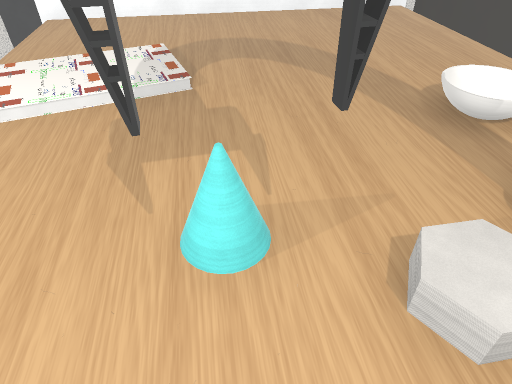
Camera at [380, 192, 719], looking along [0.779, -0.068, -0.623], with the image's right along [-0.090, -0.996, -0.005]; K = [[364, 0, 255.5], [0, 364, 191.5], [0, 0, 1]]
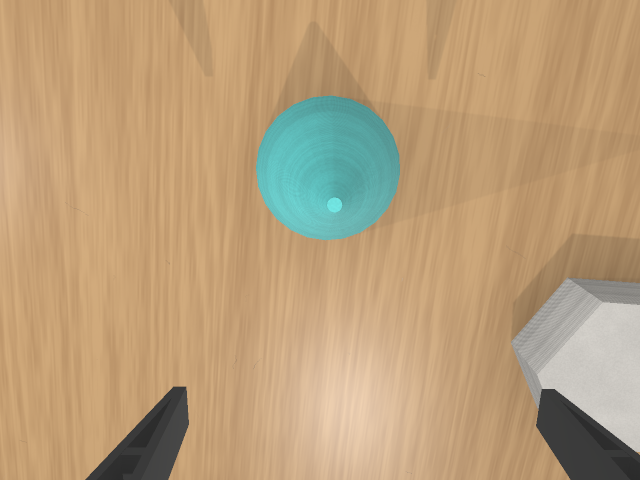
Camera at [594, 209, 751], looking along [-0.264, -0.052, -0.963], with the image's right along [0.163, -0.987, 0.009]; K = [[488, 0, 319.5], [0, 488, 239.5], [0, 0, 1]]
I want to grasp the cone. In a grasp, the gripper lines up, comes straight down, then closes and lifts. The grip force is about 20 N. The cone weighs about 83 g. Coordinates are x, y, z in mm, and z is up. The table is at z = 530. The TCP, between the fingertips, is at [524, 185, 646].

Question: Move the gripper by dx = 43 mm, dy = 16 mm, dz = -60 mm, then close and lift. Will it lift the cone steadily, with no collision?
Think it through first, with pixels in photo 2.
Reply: Open fingertips: [197, 185] and [453, 188]
Their height above the table: 56 mm
Way in: clear.
The fingers overlap it by 22 mm from their tips.
Width at the pads: 21 mm
Once gripped, the pads press on it about 20° from head-on.
Weight: about 83 g
Center of mass: [329, 177], 2 mm horizontally from the middle of where it's gripped
The pads can hold that.
Answer: Yes.
